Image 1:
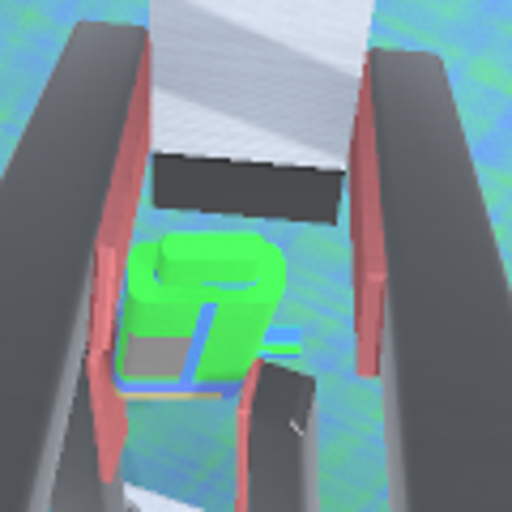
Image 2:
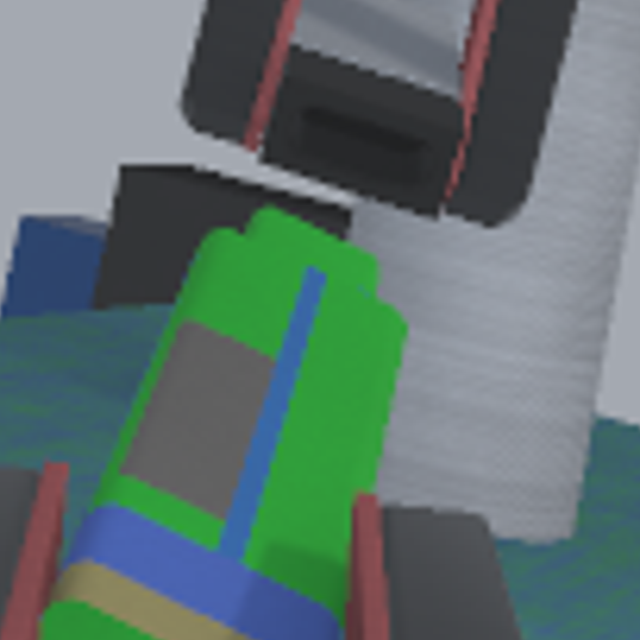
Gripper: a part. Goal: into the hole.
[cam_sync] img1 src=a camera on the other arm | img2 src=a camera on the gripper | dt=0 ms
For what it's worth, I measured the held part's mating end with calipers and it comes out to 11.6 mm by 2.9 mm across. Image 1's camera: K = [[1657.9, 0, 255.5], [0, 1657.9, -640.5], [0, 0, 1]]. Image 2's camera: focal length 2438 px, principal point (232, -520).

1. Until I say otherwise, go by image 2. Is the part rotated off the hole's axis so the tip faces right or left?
right
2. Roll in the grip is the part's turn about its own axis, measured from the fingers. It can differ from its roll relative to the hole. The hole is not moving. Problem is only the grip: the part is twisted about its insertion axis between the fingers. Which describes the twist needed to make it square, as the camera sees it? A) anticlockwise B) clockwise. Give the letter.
A
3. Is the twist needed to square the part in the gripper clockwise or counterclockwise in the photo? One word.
counterclockwise
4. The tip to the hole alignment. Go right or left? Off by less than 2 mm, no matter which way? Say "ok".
right
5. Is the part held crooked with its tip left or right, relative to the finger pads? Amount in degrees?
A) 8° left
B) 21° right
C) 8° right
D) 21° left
C
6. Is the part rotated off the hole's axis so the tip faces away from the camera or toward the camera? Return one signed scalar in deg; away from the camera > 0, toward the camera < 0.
-6
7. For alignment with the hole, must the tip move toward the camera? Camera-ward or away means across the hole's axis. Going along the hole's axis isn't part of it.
yes
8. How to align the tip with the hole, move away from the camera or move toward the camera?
toward
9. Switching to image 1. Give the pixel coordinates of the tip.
(214, 246)
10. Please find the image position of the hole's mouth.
(247, 171)
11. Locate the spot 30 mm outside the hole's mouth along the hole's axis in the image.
(237, 291)
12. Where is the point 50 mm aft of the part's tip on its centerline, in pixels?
(183, 352)
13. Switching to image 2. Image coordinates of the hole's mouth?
(360, 148)
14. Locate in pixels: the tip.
(315, 245)
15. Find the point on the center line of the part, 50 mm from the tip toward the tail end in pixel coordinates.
(207, 585)
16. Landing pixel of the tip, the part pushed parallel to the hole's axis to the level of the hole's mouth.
(325, 158)
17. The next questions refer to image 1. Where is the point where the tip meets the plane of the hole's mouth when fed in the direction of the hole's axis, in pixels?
(219, 148)
